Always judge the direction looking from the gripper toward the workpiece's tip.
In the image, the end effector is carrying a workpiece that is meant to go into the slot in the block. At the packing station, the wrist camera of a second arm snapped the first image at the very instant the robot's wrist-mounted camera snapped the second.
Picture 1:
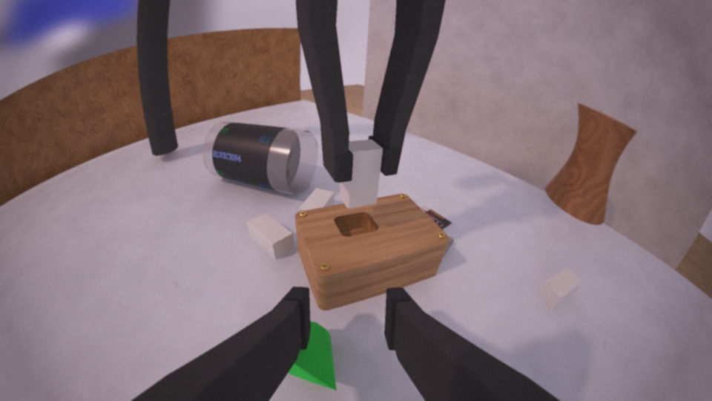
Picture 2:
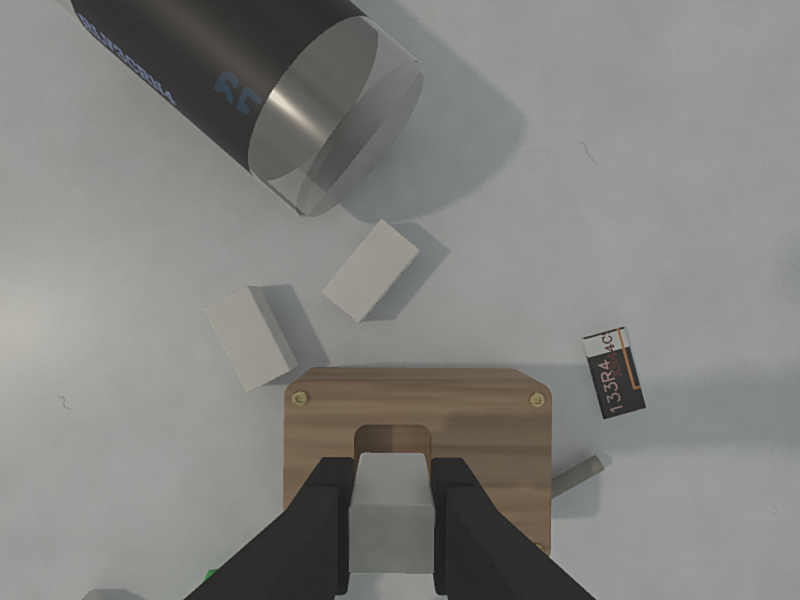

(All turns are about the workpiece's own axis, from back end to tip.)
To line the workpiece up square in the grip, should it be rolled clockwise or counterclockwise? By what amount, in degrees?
0°
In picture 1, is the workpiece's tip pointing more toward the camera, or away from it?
away
